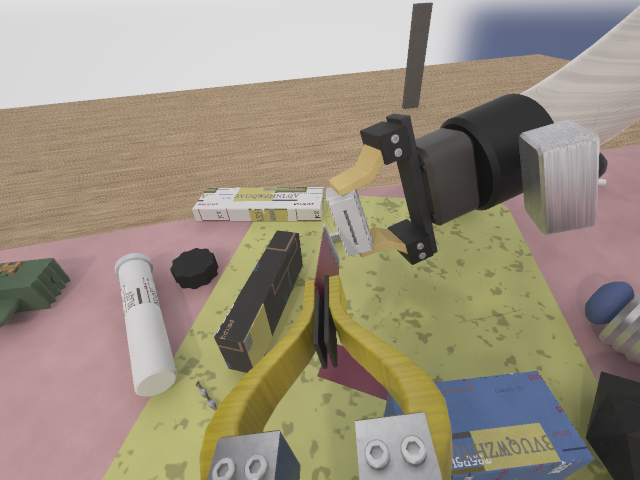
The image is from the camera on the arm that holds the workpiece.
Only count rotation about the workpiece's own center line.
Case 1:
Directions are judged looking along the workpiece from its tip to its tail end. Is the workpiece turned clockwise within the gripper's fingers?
Yes

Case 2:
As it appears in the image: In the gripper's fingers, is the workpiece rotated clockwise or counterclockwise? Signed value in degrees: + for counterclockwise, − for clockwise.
7

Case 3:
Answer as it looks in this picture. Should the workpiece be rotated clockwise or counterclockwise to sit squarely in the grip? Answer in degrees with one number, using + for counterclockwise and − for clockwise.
-7

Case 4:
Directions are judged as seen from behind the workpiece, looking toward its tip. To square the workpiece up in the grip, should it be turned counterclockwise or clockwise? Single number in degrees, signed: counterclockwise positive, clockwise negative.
-7
